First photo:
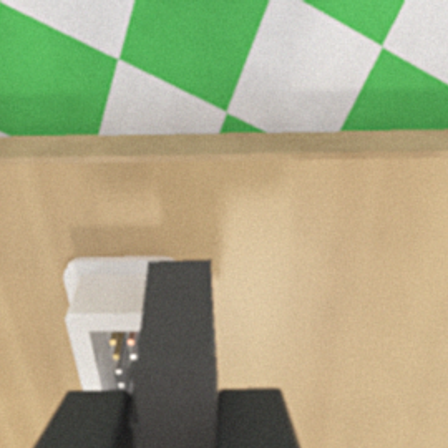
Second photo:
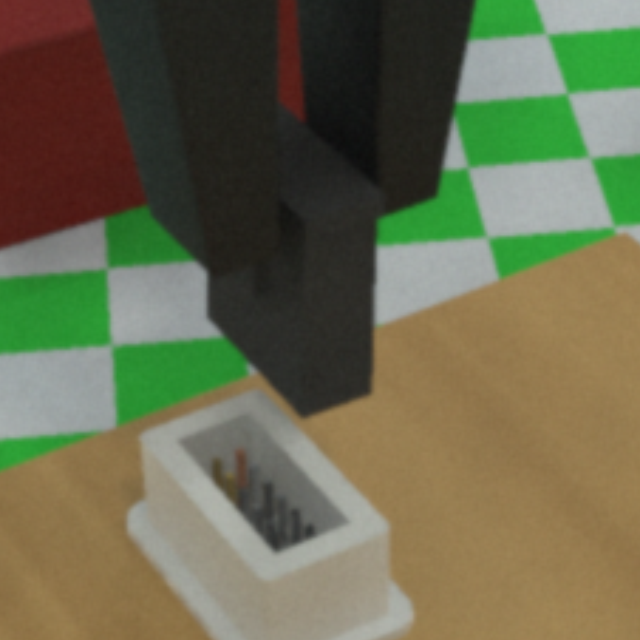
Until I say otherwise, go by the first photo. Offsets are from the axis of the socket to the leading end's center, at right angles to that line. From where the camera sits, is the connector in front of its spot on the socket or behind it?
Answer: in front
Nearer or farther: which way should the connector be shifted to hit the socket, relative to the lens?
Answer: Farther
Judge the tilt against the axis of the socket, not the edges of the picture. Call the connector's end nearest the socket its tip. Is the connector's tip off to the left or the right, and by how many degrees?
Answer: The left, 2.2°
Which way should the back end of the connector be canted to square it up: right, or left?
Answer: It should be canted left.
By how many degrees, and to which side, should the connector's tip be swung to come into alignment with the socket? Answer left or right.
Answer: 2.2 degrees, right
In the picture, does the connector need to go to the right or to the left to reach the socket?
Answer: It needs to go to the left.
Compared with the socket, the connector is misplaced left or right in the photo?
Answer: Right
